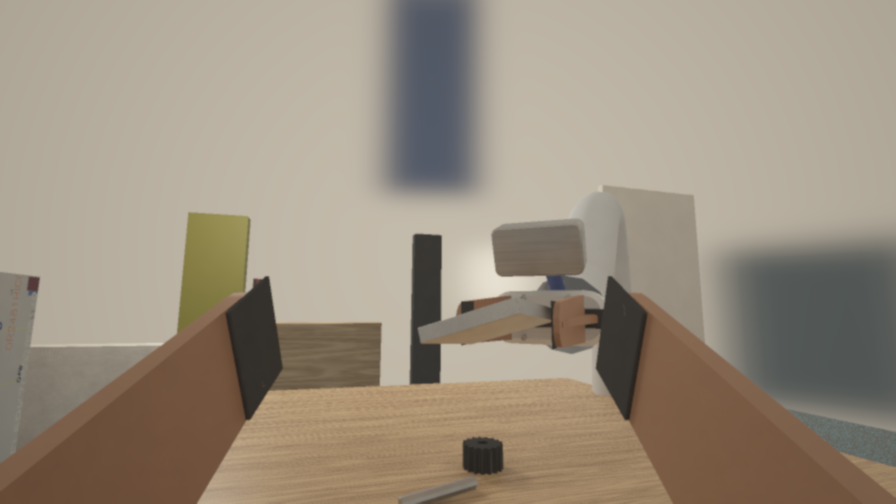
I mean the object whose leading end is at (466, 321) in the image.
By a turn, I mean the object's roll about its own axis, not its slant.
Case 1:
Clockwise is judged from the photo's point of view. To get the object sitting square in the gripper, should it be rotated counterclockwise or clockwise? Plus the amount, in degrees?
16 deg clockwise
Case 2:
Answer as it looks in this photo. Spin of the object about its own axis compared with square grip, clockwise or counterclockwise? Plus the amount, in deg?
16 deg counterclockwise
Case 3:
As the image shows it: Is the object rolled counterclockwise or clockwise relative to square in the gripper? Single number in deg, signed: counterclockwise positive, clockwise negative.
+16
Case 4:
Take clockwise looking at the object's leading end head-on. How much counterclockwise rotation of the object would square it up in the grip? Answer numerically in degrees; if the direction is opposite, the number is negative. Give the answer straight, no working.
-16
